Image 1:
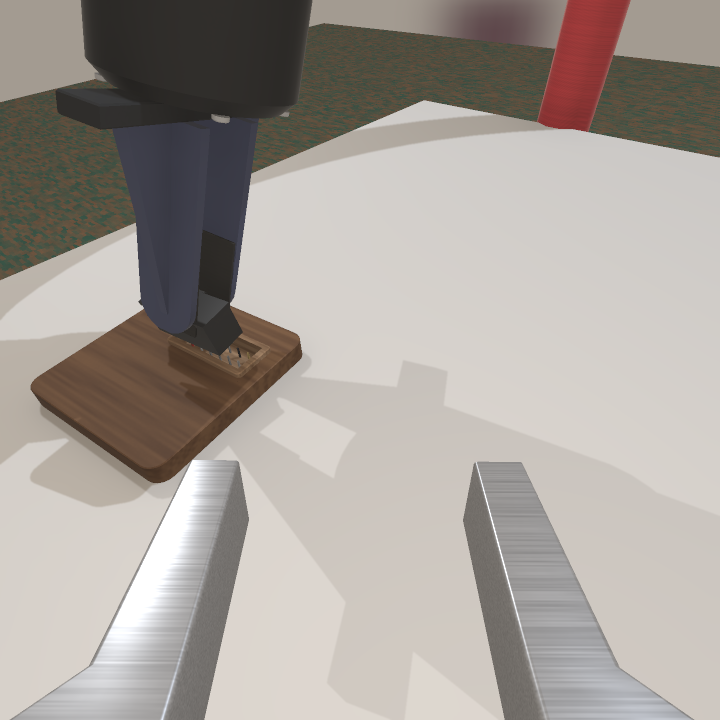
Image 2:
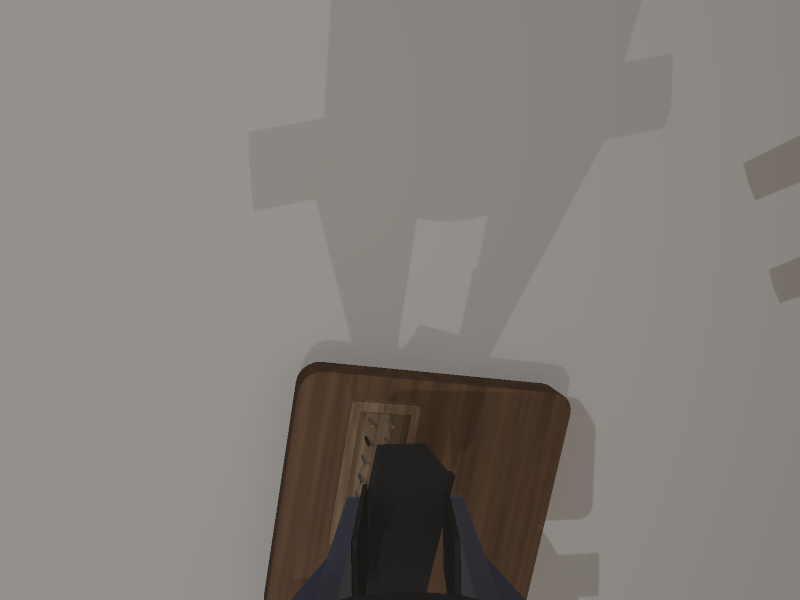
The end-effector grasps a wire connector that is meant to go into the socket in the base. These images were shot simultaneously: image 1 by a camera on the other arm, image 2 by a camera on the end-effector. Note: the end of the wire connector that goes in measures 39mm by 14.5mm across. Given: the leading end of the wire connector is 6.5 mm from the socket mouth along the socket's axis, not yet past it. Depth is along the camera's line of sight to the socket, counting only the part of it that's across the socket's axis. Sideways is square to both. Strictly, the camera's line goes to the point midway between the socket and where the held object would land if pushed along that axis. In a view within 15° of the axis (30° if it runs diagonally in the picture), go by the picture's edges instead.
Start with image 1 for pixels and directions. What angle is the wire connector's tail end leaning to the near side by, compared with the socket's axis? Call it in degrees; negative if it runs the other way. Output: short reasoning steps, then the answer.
Leading end at (200, 331)
10 mm back along its center line: (190, 314)
If it were straight, that would be at (194, 312)
The difference has a component of 0.4 px to the near side
At about 1.36 px/mm, that's 0.4 / 1.36 = 0.3 mm
Its tail end leans asin(0.3 / 10) = 2° that way, so its leading end points to the far side
Answer: 2
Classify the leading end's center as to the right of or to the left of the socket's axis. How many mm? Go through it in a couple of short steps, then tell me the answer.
Leading end at (200, 331), socket at (217, 342)
Gap along the axis ≈ 6.5 mm
Pushed straight in, it lands at (204, 342)
Its miss has a component of 12.5 px left
Scale that way ≈ 2.36 px/mm
Offset = 12.5 / 2.36 = 5.3 mm
Answer: 5.3 mm left
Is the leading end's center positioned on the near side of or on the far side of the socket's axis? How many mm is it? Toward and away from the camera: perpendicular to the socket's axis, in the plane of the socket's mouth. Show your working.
Image 1: leading end at (200, 331), socket at (217, 342)
Image 2: leading end at (387, 505), socket at (374, 477)
Let g be the gap along the axis, d the offset away from image 1's camera, and s the offset to the right in image 1
s ≈ -5.3 mm
In image 1 it looks 6.5 mm out along the axis: 0.79 g + 0.61 d + 0.01 s = 6.5
In image 2 it looks 0.5 mm across the axis (right is positive): -0.87 d - 0.49 s = 0.5
Solving: g = 6.4 mm, d = 2.4 mm
Answer: 2.4 mm to the far side
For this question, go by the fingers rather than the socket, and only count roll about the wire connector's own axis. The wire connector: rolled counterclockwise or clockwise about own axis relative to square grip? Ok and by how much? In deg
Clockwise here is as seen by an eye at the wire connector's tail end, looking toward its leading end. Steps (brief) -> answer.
Across its leading end, its midline runs from (188, 342) to (211, 320)
Square in the fingers, that would run from (191, 343) to (209, 319)
So it's rolled about 13° clockwise
Answer: 13° clockwise
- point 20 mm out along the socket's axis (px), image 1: (205, 305)
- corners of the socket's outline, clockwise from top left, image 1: (174, 337), (199, 319), (262, 348), (237, 368)
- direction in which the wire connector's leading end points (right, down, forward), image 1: [0.20, 0.65, 0.74]
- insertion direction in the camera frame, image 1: [0.05, 0.73, 0.68]
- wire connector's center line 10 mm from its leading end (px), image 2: (401, 528)
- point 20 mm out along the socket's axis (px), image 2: (389, 517)
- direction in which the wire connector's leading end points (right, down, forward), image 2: [-0.38, -0.28, 0.88]
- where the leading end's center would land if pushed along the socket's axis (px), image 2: (382, 493)
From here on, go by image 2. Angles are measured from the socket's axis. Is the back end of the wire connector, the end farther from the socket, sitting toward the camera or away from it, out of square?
Away from it
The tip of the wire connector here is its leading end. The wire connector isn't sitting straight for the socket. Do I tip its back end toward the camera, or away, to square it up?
Toward
